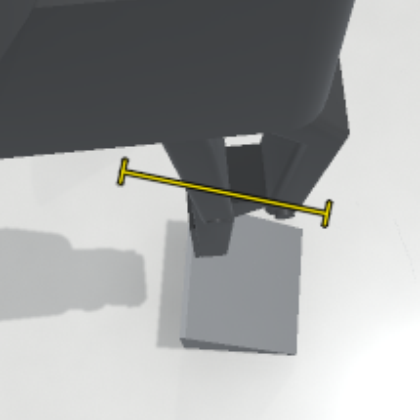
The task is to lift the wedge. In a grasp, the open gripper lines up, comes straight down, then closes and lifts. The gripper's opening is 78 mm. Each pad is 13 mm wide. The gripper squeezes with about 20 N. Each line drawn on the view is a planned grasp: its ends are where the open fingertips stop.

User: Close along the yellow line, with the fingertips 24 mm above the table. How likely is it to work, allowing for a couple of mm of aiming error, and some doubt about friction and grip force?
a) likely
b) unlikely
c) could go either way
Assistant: b
